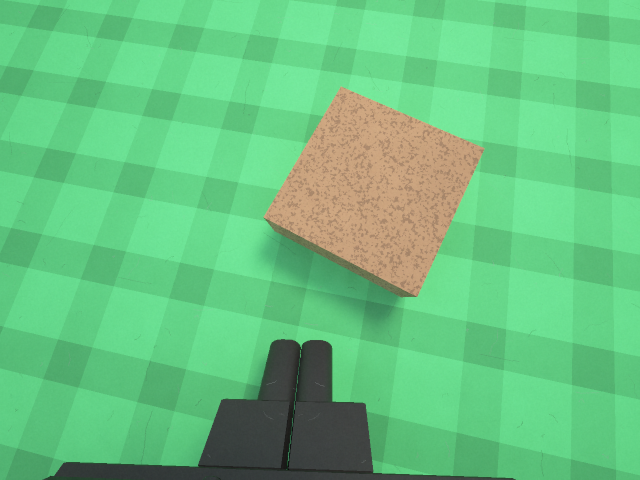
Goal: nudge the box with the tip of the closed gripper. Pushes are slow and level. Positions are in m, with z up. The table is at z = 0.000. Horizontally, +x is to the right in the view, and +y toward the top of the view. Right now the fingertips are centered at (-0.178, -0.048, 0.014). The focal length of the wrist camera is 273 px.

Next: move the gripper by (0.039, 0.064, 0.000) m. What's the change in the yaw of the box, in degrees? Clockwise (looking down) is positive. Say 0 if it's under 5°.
-26

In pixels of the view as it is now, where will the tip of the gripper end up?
(383, 206)

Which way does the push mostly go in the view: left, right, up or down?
up

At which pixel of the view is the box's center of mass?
(371, 193)
